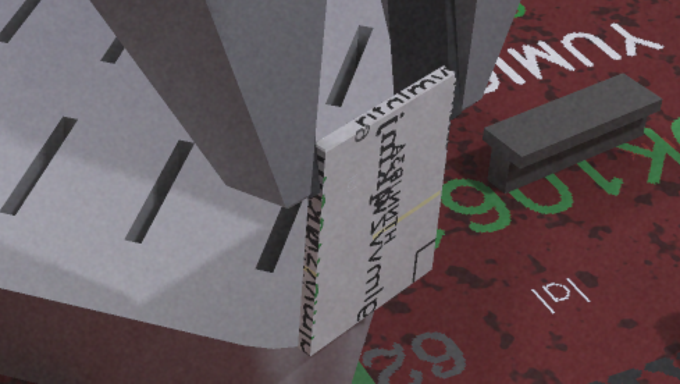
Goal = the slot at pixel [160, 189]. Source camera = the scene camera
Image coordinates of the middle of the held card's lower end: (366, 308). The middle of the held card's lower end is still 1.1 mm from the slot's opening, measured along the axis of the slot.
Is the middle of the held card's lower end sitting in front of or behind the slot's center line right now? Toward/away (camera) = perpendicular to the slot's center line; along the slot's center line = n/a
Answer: in front

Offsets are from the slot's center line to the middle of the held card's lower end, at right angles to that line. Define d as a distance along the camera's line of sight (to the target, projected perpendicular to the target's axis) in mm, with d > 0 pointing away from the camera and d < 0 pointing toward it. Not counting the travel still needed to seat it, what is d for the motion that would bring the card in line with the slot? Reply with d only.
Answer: 24

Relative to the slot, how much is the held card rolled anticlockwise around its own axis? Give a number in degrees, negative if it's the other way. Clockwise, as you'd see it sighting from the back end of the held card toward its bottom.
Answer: -29

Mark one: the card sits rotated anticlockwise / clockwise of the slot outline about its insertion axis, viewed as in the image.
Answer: clockwise

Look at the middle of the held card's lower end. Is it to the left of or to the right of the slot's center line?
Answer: right

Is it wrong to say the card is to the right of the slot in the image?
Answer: No
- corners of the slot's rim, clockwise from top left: (178, 139), (194, 143), (141, 243), (124, 239)
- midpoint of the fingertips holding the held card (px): (359, 147)
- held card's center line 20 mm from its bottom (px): (379, 186)
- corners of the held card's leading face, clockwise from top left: (297, 348), (419, 262), (431, 270), (310, 357)
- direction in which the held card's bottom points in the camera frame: [-0.01, 0.85, 0.53]
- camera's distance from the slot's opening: 22.4 cm
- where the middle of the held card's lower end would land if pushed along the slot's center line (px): (366, 314)
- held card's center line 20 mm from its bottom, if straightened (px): (379, 186)
